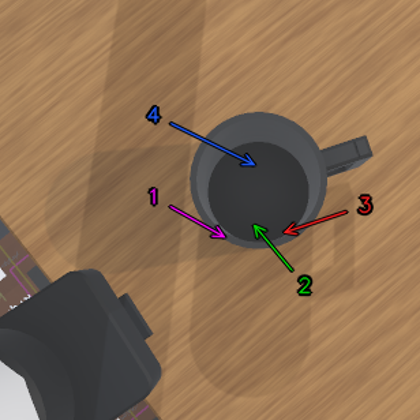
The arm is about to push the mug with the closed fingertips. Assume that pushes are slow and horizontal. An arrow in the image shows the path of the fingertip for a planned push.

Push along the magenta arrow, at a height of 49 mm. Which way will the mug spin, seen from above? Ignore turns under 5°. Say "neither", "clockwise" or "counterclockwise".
counterclockwise
